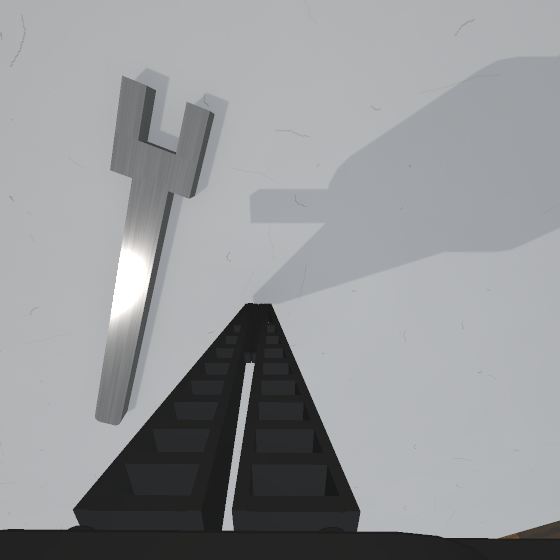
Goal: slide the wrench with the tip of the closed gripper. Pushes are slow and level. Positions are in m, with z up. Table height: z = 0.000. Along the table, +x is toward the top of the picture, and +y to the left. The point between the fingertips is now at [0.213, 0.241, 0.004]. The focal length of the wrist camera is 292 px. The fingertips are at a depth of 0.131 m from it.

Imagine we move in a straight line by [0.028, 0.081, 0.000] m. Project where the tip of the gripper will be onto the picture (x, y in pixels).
[59, 245]

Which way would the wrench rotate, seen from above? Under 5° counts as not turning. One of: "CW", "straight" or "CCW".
CCW
